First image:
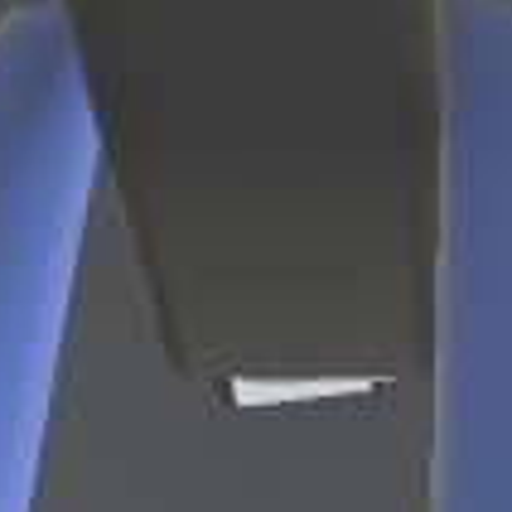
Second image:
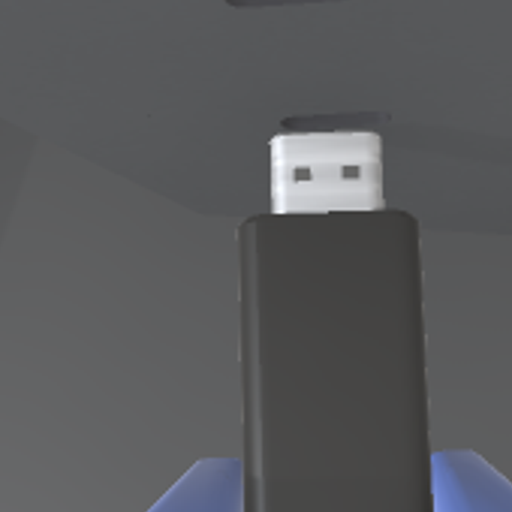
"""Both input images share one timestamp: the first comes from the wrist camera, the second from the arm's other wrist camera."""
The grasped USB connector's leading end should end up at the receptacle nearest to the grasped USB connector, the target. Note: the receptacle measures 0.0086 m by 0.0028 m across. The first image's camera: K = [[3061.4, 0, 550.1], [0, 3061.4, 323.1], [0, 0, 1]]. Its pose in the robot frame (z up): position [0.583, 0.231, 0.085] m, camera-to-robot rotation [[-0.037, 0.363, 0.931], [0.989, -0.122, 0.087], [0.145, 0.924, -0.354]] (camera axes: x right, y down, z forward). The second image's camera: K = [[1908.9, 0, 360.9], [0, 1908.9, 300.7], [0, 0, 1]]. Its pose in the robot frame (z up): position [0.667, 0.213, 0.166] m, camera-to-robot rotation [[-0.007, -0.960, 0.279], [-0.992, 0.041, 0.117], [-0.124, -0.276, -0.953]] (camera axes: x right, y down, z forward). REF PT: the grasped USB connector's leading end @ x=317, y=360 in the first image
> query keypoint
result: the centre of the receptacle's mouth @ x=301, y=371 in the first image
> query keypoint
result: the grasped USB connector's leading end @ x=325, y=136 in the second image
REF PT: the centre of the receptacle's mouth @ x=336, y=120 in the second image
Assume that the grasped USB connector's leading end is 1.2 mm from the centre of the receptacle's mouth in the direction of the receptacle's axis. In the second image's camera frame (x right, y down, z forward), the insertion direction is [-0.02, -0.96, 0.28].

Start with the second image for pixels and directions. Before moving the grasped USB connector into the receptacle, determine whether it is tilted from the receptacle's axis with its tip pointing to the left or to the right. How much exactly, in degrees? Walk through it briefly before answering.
Tip at x=325, y=136
20 mm back along its center line: x=334, y=398
If it were straight, that would be at x=330, y=395
The difference has a component of 4.7 px to the right
At about 13.8 px/mm, that's 4.7 / 13.8 = 0.3 mm
Its rear end leans asin(0.3 / 20) = 1° that way, so its tip points to the left
Answer: 1° left
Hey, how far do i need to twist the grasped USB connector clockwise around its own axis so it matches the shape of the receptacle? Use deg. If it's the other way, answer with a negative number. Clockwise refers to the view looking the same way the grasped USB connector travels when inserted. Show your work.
Across its tip, its midline runs from x=270, y=138 to x=379, y=134
Matched to the receptacle, that would run from x=271, y=140 to x=379, y=132
So it's rolled about 8° clockwise
Answer: -8
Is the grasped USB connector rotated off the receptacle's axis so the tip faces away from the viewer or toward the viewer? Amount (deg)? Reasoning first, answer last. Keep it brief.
Tip at x=325, y=136
20 mm back along its center line: x=334, y=398
If it were straight, that would be at x=330, y=395
The difference has a component of 3.3 px away from the viewer
At about 3.22 px/mm, that's 3.3 / 3.22 = 1.0 mm
Its rear end leans asin(1.0 / 20) = 3° that way, so its tip points toward the viewer
Answer: 3° toward
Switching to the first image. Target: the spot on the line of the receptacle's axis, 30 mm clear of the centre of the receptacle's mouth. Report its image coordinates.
x=258, y=102
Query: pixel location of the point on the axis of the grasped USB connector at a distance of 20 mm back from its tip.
x=286, y=168
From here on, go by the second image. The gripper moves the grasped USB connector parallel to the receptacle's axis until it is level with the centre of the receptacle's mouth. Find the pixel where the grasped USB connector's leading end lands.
x=325, y=121
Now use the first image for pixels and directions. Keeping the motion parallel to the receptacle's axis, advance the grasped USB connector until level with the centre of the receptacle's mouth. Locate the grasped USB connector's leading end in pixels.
x=319, y=369
